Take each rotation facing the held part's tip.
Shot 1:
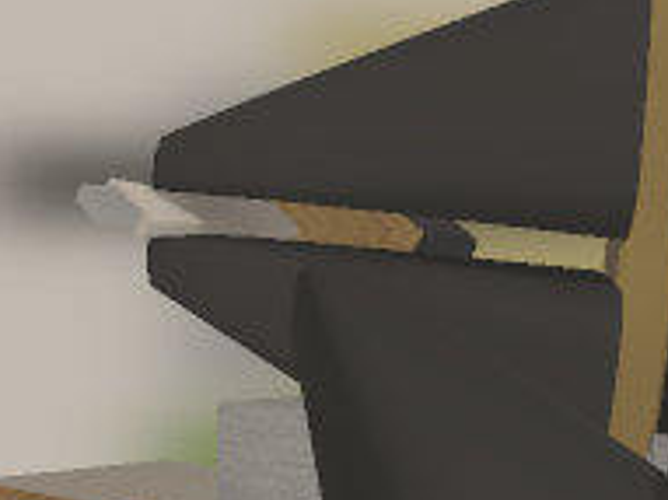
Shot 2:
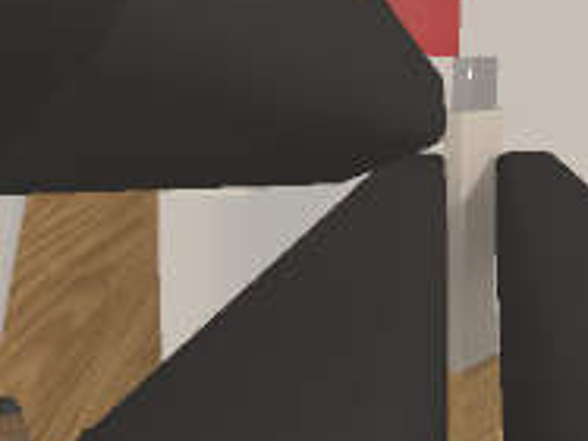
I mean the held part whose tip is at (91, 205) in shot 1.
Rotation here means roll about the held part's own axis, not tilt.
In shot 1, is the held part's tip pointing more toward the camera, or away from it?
toward
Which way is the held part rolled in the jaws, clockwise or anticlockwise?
clockwise
